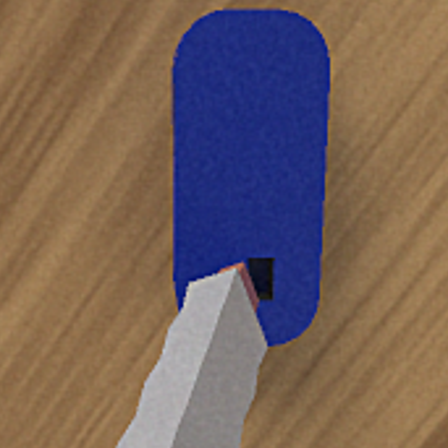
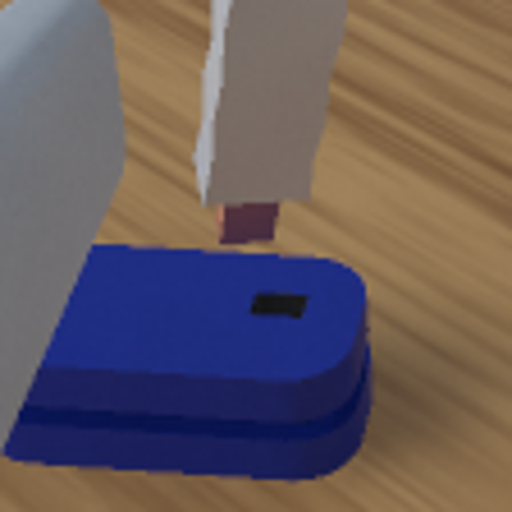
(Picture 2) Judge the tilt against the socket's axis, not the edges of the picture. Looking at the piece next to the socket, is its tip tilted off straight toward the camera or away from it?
Its tip is tilted off away from the camera.
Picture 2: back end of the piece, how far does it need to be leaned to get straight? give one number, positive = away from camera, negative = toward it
+17°
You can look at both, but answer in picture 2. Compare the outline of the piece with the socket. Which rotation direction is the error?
Counterclockwise
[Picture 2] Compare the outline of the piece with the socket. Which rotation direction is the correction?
Clockwise
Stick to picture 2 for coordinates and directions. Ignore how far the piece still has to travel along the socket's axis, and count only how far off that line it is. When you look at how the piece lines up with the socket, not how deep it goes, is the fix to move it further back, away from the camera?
Yes
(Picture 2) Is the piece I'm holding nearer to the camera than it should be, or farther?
It's nearer than it should be.
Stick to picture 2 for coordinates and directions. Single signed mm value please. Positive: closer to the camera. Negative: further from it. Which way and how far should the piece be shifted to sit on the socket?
-4
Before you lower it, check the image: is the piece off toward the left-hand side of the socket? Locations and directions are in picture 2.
Yes
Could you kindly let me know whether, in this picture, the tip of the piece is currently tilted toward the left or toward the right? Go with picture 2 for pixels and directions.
The tip is tilted toward the left.
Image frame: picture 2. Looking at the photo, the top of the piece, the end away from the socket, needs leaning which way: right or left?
left
